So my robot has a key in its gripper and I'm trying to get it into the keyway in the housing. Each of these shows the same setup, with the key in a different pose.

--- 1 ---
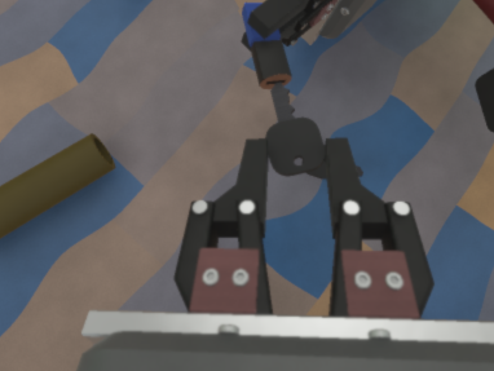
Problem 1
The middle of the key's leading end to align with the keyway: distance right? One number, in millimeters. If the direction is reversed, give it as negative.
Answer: -1
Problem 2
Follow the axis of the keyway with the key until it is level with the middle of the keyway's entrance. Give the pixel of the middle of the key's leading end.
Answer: (277, 79)
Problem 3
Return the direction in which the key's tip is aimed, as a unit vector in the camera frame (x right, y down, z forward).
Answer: [-0.21, -0.88, 0.43]

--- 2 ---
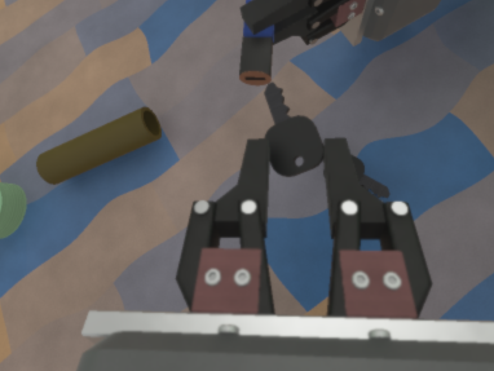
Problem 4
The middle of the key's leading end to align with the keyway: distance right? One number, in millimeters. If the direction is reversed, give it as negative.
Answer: -7
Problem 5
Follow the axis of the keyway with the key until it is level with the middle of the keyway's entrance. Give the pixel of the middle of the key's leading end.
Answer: (271, 76)
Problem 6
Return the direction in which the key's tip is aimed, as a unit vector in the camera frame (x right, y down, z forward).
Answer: [-0.30, -0.88, 0.38]
